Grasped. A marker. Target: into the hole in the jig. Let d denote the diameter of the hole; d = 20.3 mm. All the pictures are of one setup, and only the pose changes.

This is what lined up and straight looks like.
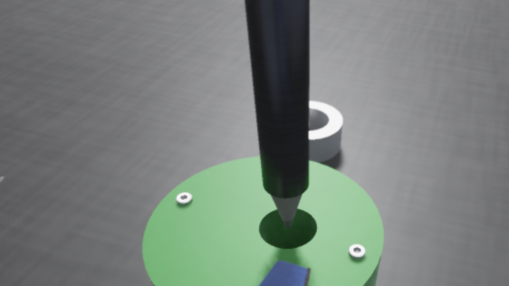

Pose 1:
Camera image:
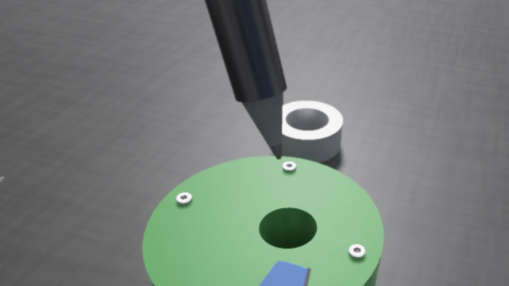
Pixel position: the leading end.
(279, 158)

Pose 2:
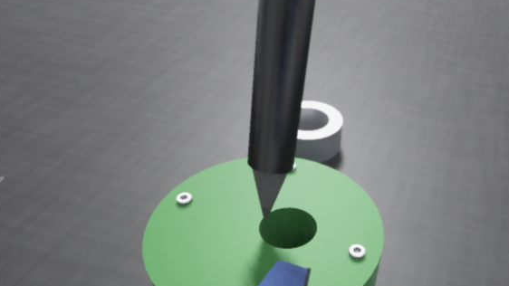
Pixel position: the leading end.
(265, 217)

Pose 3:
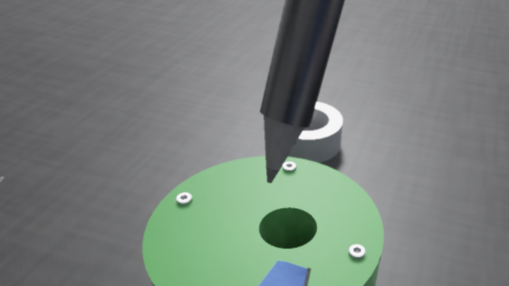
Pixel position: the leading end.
(269, 182)

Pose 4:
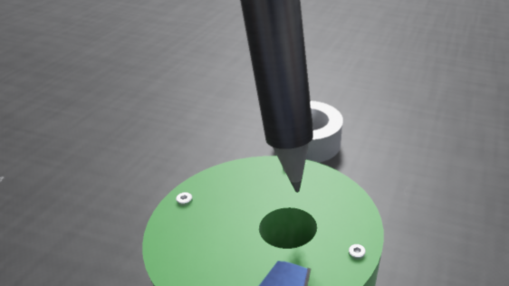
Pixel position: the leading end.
(297, 191)

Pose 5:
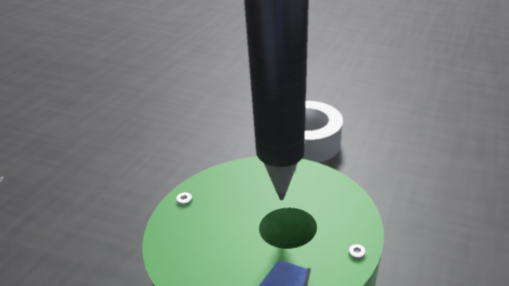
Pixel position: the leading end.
(281, 199)

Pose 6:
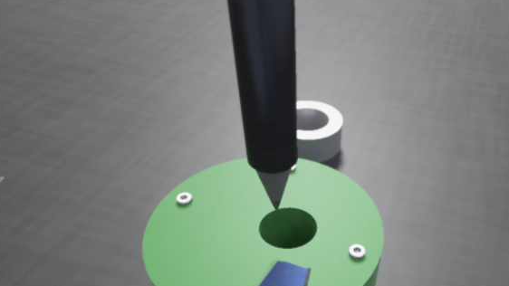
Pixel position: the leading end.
(276, 207)
